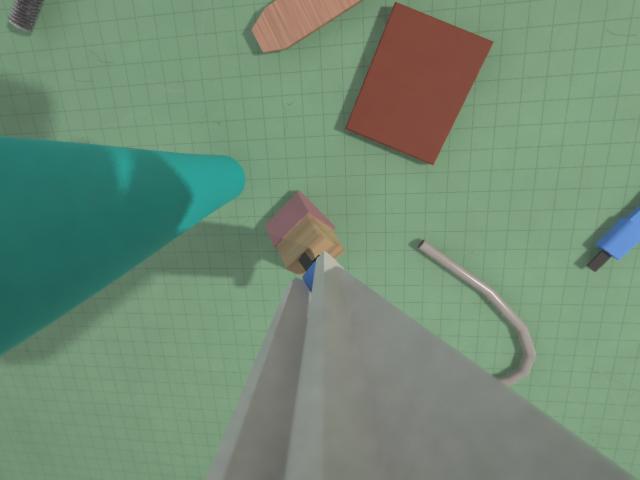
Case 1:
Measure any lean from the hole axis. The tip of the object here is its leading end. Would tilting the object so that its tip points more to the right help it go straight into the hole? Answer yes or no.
yes

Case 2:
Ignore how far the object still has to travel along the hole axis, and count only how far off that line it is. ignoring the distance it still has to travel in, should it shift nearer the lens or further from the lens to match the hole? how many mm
further from the lens, 6.7 mm

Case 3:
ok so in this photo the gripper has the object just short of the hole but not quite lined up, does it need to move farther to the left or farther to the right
farther to the right

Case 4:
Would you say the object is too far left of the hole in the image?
Yes

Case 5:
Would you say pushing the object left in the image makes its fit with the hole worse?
Yes
